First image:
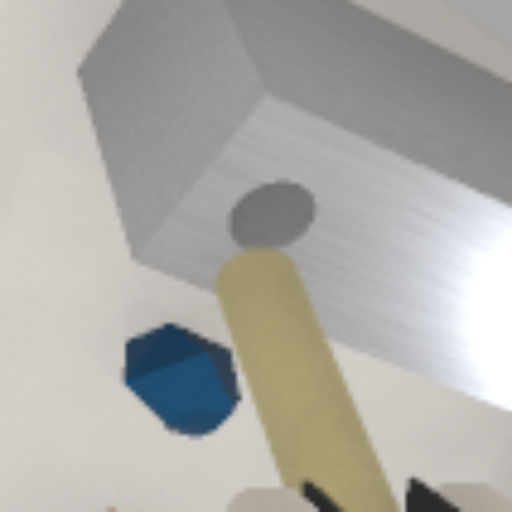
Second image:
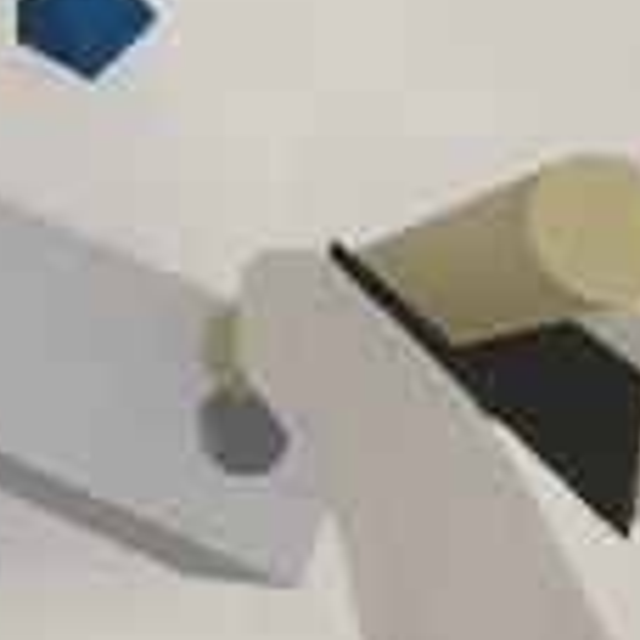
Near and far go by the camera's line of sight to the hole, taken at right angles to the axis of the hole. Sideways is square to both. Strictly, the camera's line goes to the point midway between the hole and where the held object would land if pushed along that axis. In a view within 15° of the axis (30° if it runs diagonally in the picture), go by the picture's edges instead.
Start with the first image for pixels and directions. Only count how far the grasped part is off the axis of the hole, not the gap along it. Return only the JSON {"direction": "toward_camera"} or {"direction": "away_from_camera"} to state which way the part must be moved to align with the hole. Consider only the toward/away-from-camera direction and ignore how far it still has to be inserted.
{"direction": "toward_camera"}

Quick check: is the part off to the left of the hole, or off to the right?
It's off to the left.

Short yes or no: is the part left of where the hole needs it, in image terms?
Yes
